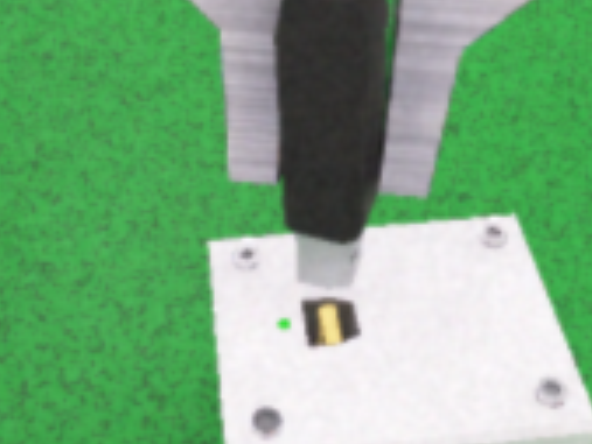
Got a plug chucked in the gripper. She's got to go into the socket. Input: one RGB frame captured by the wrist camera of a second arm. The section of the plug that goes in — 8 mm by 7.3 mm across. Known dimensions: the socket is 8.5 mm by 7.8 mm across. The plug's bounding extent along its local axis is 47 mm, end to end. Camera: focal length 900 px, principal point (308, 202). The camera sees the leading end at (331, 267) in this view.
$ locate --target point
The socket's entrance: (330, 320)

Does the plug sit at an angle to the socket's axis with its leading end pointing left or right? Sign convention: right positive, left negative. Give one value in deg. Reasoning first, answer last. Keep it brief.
Leading end at (331, 267)
30 mm back along its center line: (332, 99)
If it were straight, that would be at (343, 98)
The difference has a component of 11.1 px left
At about 8.82 px/mm, that's 11.1 / 8.82 = 1.3 mm
Its rear end leans asin(1.3 / 30) = 2° that way, so its leading end points right
So: 2

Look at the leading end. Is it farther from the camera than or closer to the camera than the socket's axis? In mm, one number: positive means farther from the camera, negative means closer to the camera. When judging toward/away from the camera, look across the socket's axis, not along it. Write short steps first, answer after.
Leading end at (331, 267), socket at (330, 320)
Gap along the axis ≈ 9.6 mm
Pushed straight in, it lands at (328, 309)
Its miss has a component of 10.9 px farther from the camera
Scale that way ≈ 5.58 px/mm
Offset = 10.9 / 5.58 = 2.0 mm
So: 2.0

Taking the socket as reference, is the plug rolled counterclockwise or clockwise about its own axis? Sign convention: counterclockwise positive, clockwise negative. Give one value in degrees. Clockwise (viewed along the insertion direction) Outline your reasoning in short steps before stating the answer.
Across its leading end, its midline runs from (306, 261) to (356, 273)
Matched to the socket, that would run from (304, 270) to (357, 264)
So it's rolled about 26° clockwise
So: -26

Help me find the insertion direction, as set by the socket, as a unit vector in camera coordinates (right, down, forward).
[-0.03, 0.69, 0.72]
